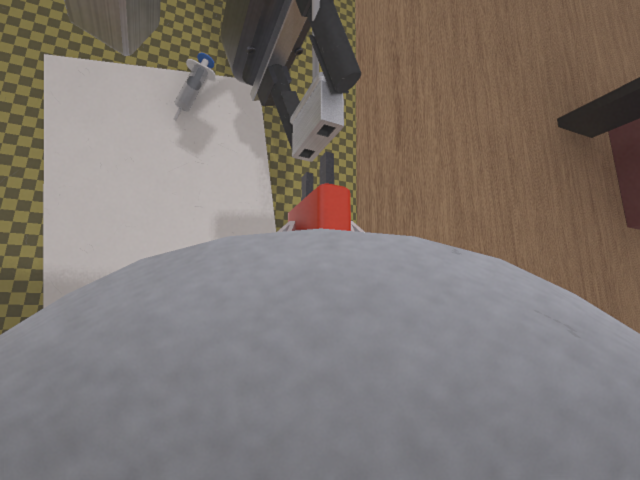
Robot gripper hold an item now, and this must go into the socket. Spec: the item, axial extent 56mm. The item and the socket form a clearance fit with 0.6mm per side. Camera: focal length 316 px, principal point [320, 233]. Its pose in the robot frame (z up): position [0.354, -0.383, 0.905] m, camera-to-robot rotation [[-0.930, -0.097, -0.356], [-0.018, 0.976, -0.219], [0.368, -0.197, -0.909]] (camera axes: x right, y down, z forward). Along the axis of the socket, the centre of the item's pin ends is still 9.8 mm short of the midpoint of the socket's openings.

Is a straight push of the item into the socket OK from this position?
Not yet. Move the item 0.004 m toward the viewer. Then guide it straight in.
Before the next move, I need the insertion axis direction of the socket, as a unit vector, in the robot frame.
[0.00, -1.00, -0.05]
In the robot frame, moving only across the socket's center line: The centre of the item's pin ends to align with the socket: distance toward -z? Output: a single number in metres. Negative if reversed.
-0.003
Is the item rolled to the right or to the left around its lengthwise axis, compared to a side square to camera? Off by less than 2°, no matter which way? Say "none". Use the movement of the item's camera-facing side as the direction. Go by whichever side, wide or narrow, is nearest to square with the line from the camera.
right
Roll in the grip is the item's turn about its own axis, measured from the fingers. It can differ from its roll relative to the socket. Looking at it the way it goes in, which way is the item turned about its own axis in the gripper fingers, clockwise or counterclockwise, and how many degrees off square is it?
25.4° clockwise
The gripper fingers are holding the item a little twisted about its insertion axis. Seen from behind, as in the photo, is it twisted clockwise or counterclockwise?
Clockwise
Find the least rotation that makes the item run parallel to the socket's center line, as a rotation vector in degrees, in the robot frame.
[0, 0, 0]
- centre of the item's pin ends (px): [316, 165]
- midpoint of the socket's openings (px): [315, 143]
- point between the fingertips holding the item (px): [320, 229]
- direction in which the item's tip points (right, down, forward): [0.00, -0.96, 0.27]
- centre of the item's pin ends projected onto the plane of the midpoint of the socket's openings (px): [316, 147]
